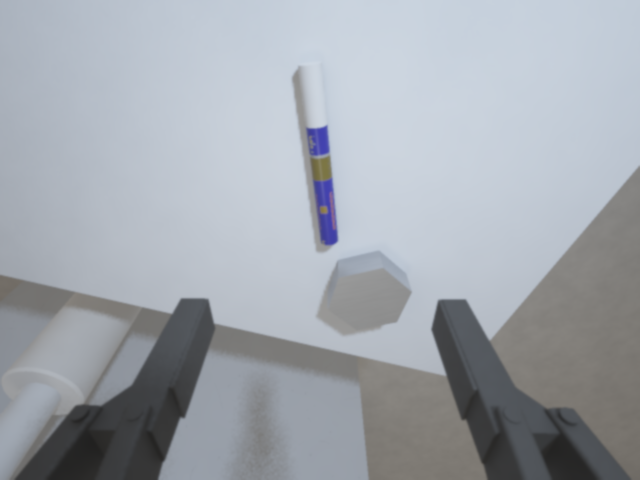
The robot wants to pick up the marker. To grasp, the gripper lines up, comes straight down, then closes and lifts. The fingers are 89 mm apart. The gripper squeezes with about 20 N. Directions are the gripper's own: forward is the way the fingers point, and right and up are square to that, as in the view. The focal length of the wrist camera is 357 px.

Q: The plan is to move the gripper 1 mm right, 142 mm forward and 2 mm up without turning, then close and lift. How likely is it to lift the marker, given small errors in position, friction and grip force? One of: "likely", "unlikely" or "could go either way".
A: unlikely

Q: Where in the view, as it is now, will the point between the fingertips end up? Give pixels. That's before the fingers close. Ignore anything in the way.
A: (324, 173)
